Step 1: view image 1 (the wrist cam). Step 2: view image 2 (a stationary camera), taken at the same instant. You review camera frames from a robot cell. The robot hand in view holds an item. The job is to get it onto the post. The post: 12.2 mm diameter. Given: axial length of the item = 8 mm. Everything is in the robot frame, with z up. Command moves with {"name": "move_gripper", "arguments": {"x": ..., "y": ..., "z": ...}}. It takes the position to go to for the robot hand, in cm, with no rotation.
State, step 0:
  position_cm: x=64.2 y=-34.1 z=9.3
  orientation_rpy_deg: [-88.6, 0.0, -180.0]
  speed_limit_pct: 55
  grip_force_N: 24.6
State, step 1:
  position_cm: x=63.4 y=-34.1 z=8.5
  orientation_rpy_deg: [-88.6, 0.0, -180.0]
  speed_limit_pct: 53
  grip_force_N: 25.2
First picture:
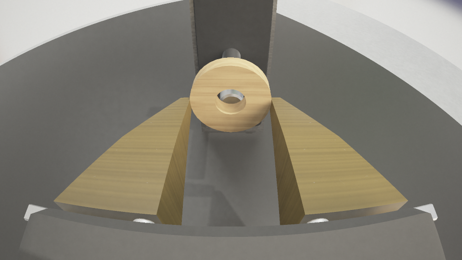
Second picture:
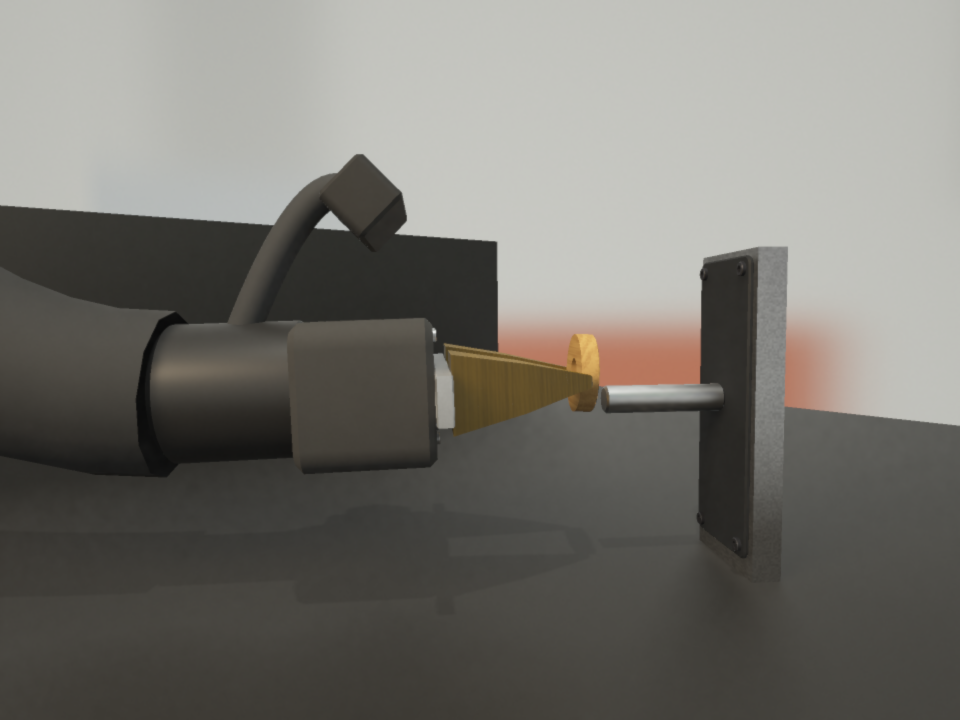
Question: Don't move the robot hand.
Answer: {"name": "move_gripper", "arguments": {"x": 63.4, "y": -34.1, "z": 8.5}}
